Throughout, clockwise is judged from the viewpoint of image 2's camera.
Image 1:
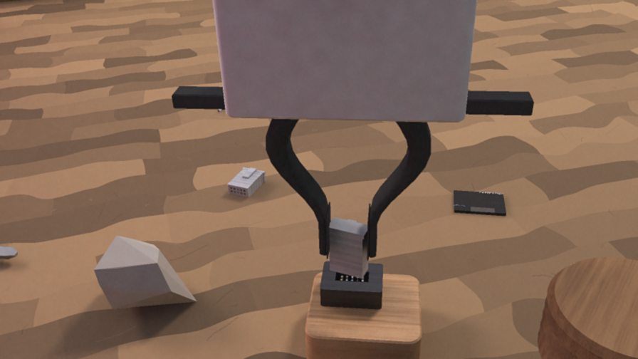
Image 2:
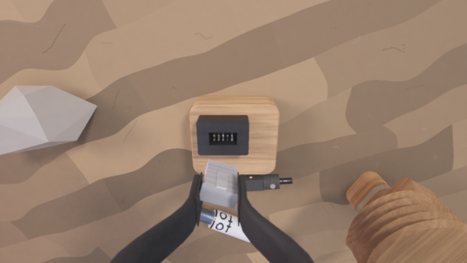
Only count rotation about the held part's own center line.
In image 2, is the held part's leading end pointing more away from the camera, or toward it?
away

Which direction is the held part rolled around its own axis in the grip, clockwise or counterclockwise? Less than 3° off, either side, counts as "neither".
clockwise
